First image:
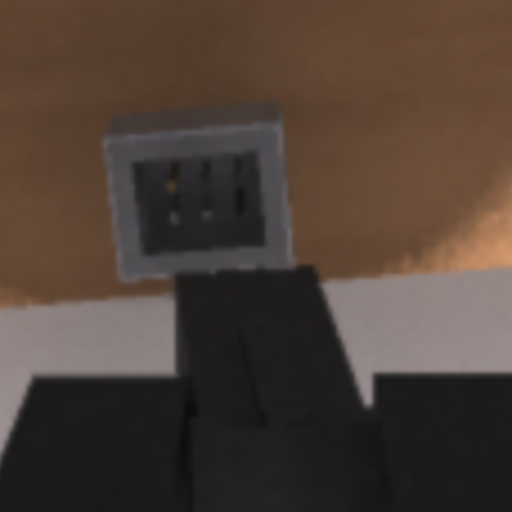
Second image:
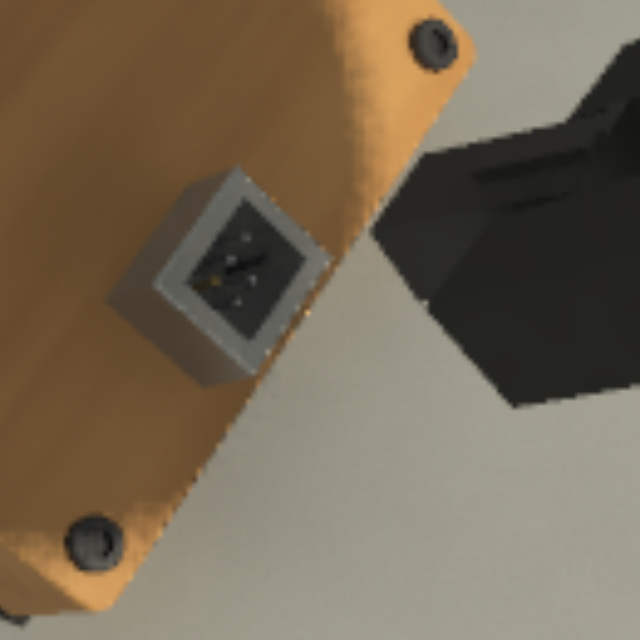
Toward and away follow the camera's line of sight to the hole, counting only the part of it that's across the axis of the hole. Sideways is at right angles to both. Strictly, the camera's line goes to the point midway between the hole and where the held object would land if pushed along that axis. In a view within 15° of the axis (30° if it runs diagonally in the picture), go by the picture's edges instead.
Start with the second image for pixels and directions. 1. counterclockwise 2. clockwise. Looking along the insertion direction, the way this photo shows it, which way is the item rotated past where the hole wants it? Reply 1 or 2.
2
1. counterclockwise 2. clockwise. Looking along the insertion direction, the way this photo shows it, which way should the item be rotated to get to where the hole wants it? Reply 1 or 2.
1
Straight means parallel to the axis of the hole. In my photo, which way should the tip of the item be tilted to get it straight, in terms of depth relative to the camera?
Away from the camera
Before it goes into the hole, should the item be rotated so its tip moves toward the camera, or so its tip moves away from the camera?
It should be rotated so its tip moves away from the camera.
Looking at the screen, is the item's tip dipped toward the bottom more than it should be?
No
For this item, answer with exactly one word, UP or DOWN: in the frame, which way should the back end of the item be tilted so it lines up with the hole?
UP
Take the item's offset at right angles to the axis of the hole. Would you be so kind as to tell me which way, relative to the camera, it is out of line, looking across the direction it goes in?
Away from the camera
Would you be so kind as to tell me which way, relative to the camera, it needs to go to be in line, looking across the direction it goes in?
Toward the camera
